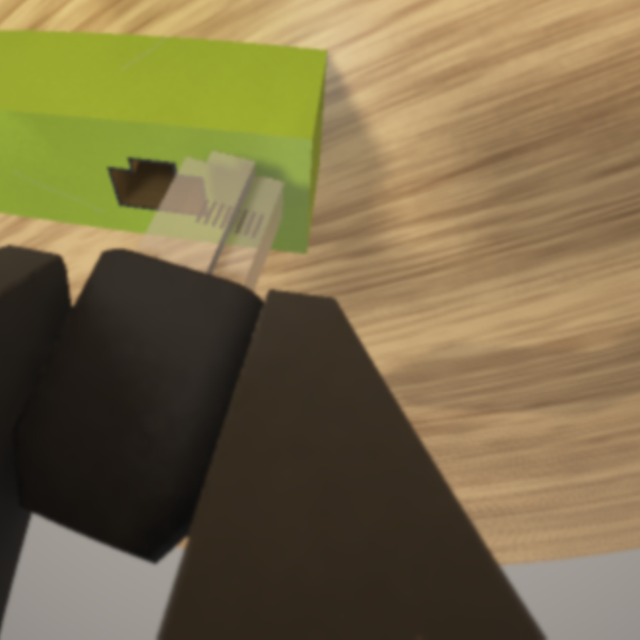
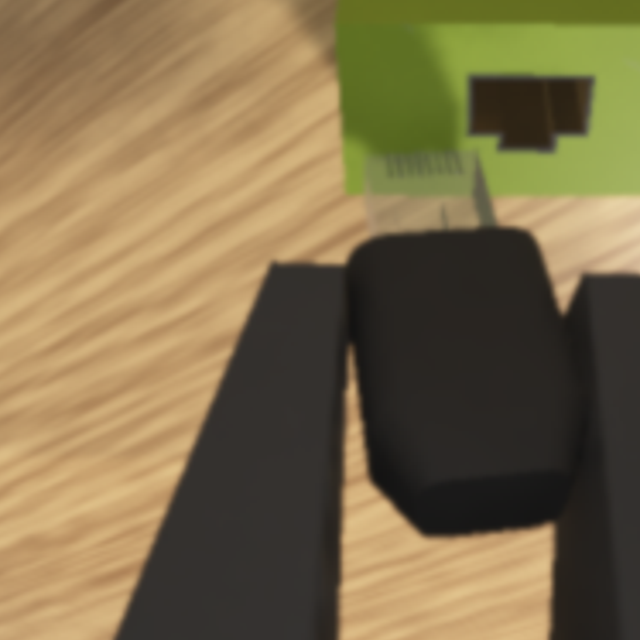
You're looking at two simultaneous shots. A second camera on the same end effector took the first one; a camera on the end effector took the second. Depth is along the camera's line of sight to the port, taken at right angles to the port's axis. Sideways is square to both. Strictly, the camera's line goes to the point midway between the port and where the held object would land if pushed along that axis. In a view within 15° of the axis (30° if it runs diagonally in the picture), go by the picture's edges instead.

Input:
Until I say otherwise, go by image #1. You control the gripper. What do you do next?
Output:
Tilt the grasped Ethernet connector's rear end 8 degrees right and 4 degrees closer to the camera, pivoting on its tip. Roll it 2 degrees counterclockwise, as seen from its rear end. Move the grasped Ethernet connector 8.8 mm left and 9.9 mm farther from the camera. Then guide it straight in.
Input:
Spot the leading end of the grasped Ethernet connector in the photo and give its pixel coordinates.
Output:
(235, 186)
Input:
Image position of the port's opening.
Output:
(158, 192)
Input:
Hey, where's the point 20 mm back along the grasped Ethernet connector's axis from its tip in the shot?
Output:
(168, 337)
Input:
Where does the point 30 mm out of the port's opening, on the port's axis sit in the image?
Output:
(90, 409)
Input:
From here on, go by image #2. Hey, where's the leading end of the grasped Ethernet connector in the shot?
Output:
(419, 176)
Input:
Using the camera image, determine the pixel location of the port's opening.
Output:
(529, 106)
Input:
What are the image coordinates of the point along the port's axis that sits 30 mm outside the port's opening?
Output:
(552, 324)
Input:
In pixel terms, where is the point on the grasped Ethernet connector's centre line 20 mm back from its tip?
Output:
(450, 313)
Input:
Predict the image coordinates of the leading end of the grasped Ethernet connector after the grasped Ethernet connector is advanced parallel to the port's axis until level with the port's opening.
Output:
(420, 156)
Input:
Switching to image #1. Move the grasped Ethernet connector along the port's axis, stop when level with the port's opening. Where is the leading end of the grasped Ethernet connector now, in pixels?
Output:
(241, 165)
